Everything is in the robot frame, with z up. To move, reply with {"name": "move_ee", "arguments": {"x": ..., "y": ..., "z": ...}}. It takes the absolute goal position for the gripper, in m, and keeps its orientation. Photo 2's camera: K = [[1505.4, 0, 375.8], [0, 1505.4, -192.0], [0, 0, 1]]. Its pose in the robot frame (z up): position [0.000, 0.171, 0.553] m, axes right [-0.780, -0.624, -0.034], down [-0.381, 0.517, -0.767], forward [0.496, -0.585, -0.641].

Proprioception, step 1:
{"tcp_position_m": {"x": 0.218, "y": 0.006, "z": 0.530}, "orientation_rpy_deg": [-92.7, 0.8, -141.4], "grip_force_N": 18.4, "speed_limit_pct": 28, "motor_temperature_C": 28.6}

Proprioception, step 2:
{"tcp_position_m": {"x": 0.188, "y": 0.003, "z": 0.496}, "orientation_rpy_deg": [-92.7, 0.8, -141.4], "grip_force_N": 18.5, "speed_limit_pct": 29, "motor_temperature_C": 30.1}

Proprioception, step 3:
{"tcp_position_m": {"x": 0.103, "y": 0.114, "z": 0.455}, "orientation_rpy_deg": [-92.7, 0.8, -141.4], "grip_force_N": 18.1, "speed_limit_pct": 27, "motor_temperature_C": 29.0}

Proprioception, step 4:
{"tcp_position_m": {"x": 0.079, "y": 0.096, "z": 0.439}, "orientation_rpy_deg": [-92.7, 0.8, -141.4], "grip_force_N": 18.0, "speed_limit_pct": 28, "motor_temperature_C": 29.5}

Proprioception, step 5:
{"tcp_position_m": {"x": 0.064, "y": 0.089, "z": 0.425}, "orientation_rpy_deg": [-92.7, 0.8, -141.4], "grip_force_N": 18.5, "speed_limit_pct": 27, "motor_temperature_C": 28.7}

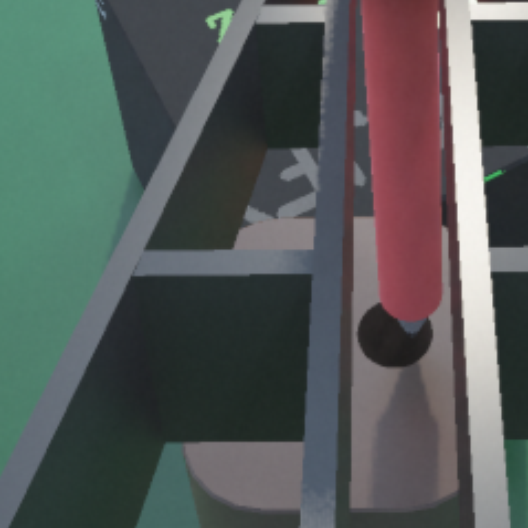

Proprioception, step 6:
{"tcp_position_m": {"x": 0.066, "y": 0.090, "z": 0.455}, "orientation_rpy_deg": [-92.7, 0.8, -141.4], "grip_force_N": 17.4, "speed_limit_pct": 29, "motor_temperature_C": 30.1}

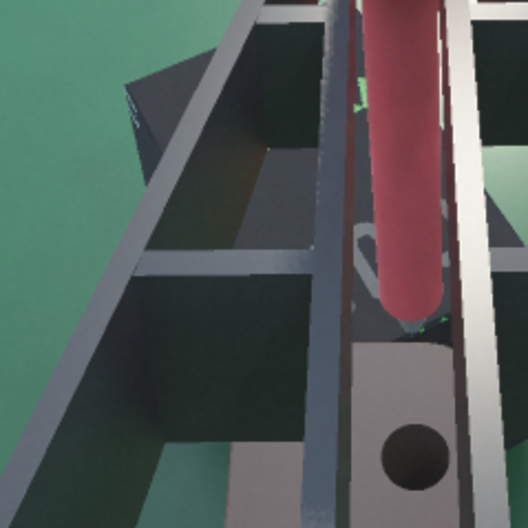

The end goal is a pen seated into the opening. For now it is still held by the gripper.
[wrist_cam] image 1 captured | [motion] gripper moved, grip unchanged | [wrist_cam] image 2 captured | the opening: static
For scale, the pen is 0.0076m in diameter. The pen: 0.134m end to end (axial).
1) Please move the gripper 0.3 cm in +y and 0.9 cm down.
{"name": "move_ee", "arguments": {"x": 0.066, "y": 0.093, "z": 0.446}}

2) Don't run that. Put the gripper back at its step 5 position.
{"name": "move_ee", "arguments": {"x": 0.064, "y": 0.089, "z": 0.425}}
